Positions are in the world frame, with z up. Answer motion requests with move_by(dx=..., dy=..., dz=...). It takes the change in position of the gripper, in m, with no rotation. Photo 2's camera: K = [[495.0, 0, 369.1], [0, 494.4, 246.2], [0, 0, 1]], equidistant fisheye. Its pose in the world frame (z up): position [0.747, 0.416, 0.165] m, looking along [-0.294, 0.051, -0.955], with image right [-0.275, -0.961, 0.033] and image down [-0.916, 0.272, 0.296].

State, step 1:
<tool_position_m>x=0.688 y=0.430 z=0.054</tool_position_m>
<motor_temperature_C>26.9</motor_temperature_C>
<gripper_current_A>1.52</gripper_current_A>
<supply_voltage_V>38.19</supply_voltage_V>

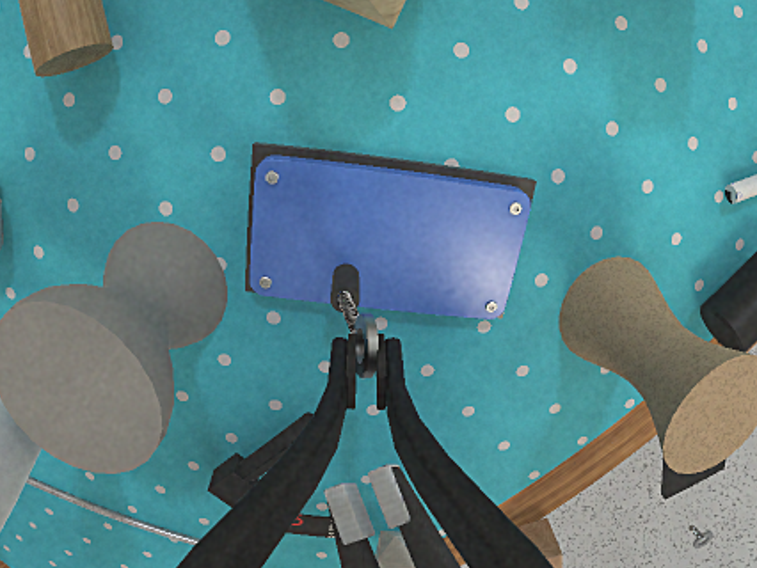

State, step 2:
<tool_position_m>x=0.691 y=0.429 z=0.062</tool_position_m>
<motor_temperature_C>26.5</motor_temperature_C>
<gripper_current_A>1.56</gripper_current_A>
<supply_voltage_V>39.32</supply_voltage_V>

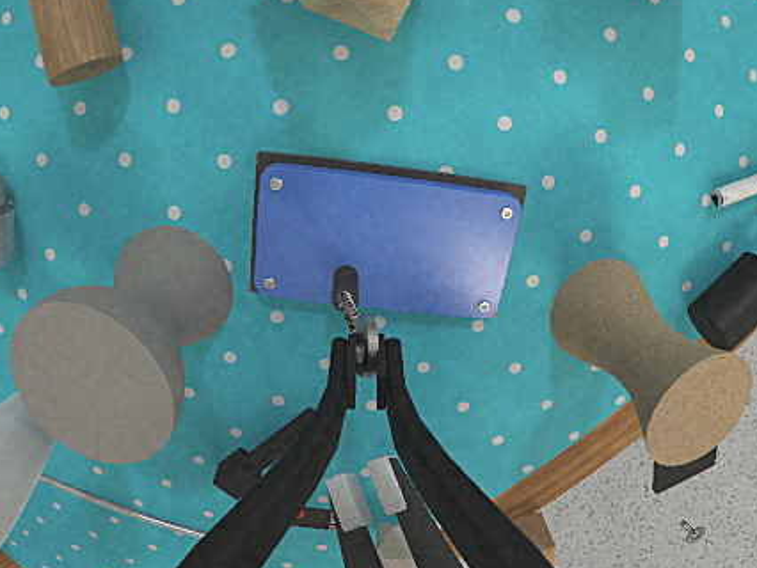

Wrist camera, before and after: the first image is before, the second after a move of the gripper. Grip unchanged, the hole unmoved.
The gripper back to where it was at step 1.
move_by(dx=-0.003, dy=0.001, dz=-0.008)
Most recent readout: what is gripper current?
1.56 A
